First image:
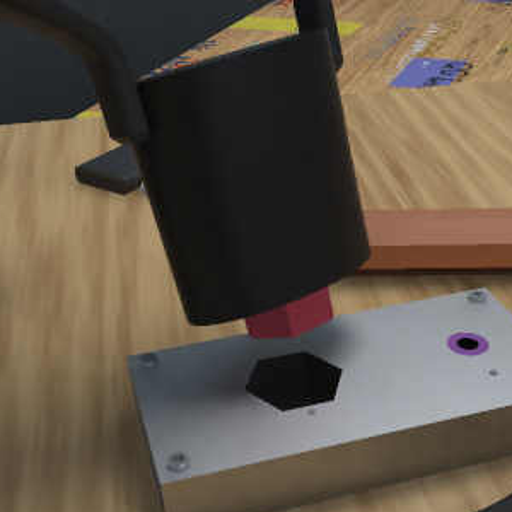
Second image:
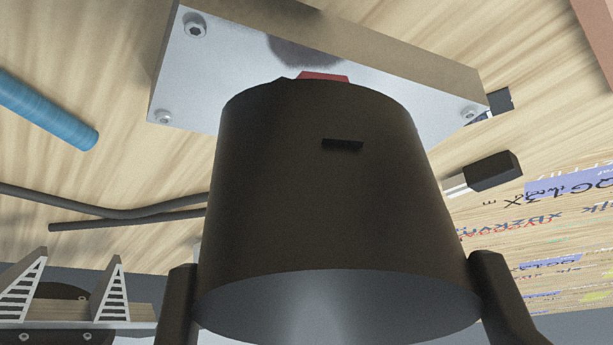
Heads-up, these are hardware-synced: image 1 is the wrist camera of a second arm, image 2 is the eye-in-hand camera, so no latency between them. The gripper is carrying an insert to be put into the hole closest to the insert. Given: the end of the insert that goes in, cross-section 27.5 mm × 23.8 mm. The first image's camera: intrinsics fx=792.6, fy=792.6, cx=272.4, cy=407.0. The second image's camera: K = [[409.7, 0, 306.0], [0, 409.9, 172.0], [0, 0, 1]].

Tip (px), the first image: (291, 321)
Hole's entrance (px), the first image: (294, 379)
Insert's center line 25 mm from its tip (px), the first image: (269, 235)
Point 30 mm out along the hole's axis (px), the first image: (291, 283)
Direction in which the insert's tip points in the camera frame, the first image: [0.24, 0.87, 0.43]
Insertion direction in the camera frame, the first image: [0.04, 0.78, 0.62]
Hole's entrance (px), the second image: (286, 103)
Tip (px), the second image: (317, 104)
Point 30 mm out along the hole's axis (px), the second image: (290, 179)
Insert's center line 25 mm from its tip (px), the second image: (323, 158)
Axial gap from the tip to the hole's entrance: 9.5 mm
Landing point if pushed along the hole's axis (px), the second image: (315, 80)
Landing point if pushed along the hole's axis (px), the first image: (291, 349)

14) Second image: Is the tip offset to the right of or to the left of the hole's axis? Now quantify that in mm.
10.3 mm right

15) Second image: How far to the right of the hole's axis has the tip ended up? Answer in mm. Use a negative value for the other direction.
10.3

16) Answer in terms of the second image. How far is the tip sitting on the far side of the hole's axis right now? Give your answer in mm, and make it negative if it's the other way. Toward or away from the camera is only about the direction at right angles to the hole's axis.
-10.6

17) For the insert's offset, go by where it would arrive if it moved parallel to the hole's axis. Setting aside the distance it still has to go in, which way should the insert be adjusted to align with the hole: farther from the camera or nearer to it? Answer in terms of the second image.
Farther

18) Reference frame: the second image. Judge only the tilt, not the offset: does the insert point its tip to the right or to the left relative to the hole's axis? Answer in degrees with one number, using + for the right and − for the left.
0

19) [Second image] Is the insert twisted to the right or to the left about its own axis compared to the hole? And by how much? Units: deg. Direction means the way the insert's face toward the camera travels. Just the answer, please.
17° left

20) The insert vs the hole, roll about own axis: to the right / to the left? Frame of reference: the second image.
Left

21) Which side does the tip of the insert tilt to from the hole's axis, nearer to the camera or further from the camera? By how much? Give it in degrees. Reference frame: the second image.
17° further
